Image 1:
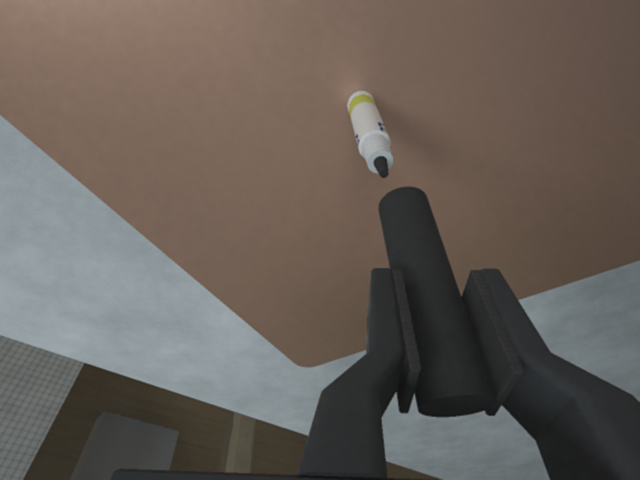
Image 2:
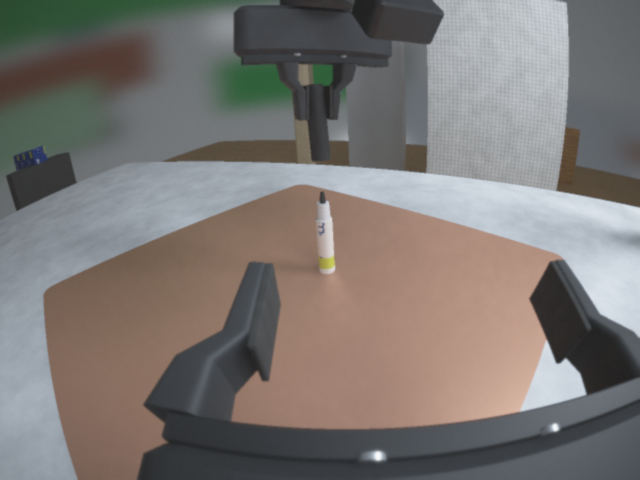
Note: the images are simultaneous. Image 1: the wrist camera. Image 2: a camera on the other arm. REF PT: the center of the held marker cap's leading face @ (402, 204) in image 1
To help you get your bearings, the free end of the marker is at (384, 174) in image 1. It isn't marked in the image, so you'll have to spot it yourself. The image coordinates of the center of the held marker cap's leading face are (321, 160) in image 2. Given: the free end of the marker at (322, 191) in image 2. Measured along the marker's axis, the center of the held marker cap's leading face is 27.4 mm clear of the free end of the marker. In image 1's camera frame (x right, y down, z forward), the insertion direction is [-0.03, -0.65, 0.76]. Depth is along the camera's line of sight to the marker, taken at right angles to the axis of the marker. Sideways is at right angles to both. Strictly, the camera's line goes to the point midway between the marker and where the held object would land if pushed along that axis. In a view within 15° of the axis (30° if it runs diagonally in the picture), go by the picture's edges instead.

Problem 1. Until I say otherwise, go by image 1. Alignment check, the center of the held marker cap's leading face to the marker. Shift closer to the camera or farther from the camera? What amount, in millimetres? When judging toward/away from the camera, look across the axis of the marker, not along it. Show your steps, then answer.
Image 1: leading end at (402, 204), marker at (384, 174)
Image 2: leading end at (321, 160), marker at (322, 191)
Let g be the gap along the axis, d the offset away from image 1's camera, and s the offset to the right in image 1
s ≈ 2.3 mm
In image 1 it looks 10.6 mm out along the axis: 0.53 g + 0.85 d - 0.01 s = 10.6
In image 2 it looks 24.3 mm out along the axis: 0.95 g + 0.25 d - 0.2 s = 24.3
Solving: g = 27.2 mm, d = -4.5 mm
Answer: 4.5 mm farther

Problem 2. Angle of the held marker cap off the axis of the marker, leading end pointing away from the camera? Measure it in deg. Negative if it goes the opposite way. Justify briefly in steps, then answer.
If it were straight, the held marker cap would be seen about 37° from end-on
It's seen about 45° from end-on
Its rear end leans 45 - 37 = 8° farther from the camera, so its leading end points closer to the camera
Answer: -8

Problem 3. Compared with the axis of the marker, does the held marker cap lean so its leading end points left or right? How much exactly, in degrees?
4 deg right

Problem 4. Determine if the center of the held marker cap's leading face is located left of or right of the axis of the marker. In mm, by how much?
2.3 mm right

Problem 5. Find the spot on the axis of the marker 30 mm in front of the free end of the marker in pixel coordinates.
(400, 223)

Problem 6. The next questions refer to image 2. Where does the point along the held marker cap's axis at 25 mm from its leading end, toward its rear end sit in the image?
(317, 127)

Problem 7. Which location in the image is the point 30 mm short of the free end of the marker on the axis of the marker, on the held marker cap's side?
(319, 155)

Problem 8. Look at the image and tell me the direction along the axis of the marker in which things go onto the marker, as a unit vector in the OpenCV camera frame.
[0.06, 0.89, 0.45]

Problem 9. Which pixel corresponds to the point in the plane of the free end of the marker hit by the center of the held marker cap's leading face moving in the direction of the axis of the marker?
(323, 193)

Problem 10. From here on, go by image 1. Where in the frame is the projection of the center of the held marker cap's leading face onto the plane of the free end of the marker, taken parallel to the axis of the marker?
(386, 161)

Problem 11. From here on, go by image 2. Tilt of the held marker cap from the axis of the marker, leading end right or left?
right
